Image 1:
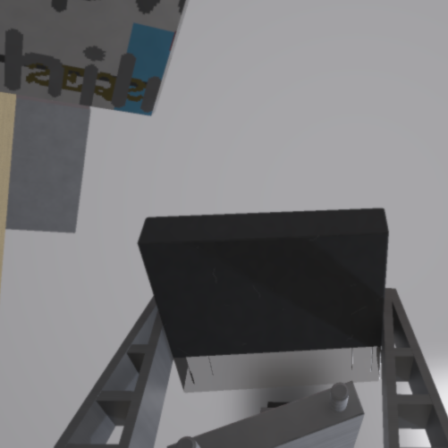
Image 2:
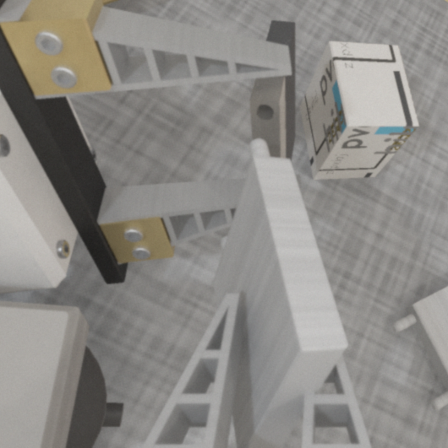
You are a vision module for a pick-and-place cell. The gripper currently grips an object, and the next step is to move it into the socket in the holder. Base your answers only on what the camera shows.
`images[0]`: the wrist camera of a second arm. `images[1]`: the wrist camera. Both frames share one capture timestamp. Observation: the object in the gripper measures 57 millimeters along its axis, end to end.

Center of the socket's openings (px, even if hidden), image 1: (283, 372)
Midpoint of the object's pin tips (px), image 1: (265, 417)
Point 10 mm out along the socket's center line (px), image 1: (286, 399)
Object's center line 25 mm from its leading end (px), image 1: (271, 443)
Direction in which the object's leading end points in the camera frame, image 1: [0.07, -0.56, -0.83]
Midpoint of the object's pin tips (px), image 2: (241, 195)
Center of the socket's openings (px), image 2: (267, 167)
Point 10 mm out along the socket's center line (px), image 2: (262, 193)
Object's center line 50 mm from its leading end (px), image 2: (279, 375)
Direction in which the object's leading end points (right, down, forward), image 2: [-0.28, -0.73, 0.63]
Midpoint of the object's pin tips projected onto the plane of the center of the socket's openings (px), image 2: (245, 177)
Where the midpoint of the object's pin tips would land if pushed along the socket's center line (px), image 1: (262, 398)

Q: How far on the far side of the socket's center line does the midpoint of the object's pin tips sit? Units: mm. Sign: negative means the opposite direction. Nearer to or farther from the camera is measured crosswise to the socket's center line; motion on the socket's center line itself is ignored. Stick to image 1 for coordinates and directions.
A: -5

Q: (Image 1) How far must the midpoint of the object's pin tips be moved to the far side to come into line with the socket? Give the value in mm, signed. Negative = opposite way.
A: 5

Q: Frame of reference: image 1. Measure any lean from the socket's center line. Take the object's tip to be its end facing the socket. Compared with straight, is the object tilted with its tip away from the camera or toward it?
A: It's tilted with its tip toward the camera.

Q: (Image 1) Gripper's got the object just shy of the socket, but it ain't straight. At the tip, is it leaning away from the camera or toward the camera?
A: Toward

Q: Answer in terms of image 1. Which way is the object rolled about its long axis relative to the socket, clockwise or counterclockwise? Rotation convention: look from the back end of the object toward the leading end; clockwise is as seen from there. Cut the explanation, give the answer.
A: Clockwise

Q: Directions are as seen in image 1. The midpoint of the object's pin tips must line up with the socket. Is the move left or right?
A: Right

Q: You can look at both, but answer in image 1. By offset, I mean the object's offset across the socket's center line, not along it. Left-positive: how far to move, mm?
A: -5 mm

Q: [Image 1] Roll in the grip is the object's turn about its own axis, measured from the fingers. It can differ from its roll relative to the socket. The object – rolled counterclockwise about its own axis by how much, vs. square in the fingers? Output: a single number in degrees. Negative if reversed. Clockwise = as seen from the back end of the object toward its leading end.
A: -20.2

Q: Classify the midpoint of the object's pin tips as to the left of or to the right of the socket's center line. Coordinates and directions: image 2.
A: Left
